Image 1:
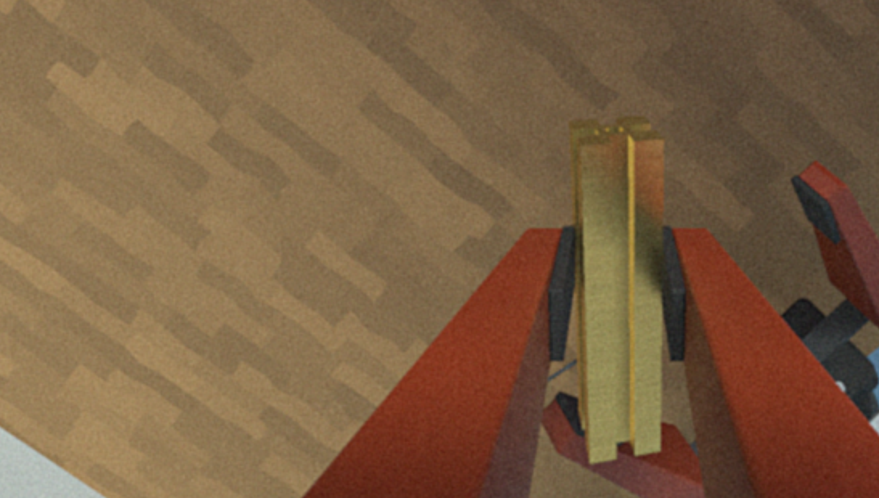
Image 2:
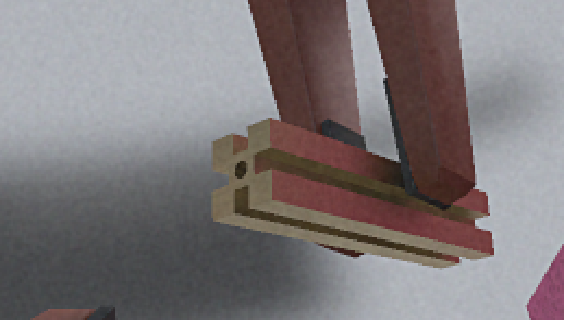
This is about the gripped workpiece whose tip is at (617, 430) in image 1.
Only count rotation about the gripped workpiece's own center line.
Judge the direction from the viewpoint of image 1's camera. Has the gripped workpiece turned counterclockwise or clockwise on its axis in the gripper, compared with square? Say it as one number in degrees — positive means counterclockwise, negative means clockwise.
+12.0
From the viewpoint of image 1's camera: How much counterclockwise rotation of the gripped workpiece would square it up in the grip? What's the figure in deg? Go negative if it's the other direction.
-12.0
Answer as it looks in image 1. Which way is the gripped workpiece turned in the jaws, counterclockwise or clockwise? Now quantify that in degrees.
12.0 degrees counterclockwise
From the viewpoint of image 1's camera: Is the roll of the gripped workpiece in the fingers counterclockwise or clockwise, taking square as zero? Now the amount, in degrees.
12.0 degrees counterclockwise
